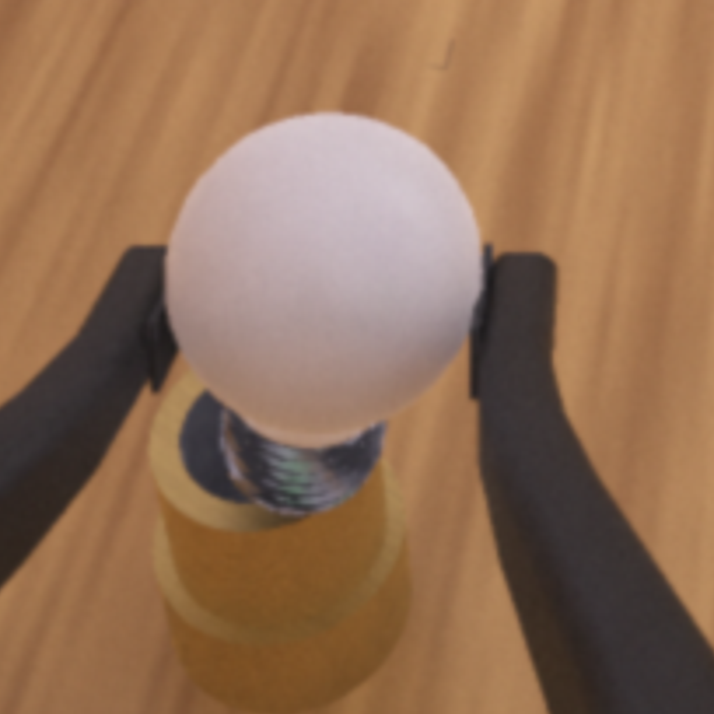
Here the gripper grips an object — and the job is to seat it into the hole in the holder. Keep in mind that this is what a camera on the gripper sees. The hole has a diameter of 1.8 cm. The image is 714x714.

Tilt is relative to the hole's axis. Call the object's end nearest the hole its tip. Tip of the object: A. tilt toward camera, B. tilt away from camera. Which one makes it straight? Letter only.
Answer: A
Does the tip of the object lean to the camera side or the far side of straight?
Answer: It leans to the far side, by 12.3°.
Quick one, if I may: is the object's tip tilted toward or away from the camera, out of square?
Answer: Away
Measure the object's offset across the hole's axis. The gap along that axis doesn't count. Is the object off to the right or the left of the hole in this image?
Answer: The right
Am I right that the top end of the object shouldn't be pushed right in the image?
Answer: Yes
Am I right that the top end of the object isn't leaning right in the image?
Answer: No
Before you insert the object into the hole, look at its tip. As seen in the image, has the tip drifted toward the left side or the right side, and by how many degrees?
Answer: The left side, 6.8 degrees
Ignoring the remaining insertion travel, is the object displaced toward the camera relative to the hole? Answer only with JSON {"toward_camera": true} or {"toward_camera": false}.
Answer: {"toward_camera": true}
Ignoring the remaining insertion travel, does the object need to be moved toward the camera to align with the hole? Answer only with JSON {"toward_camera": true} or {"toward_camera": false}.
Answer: {"toward_camera": false}
